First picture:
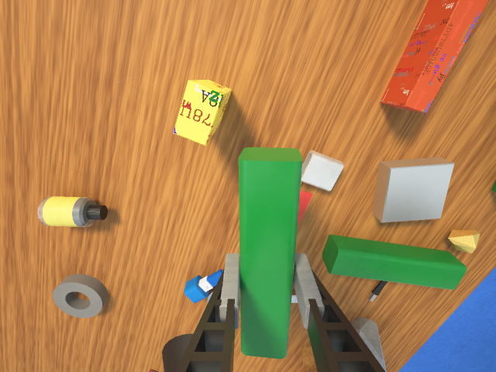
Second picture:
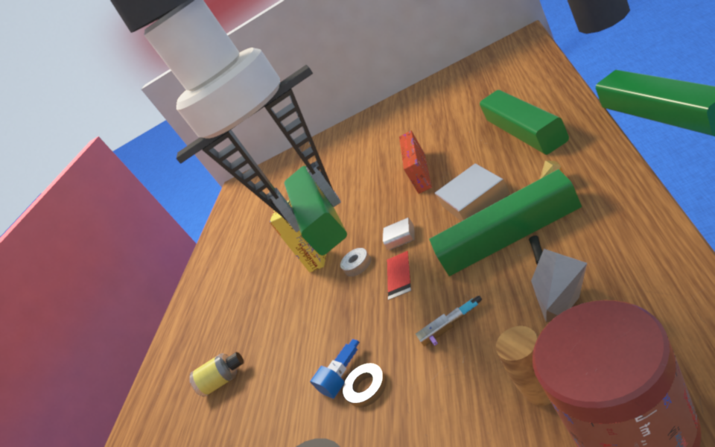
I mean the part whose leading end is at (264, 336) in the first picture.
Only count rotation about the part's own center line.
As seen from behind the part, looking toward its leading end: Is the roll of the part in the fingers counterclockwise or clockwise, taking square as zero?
Clockwise
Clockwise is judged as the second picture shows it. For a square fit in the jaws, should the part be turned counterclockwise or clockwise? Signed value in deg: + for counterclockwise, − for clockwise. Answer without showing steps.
-6
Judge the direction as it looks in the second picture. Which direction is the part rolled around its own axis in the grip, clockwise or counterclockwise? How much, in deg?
6° counterclockwise
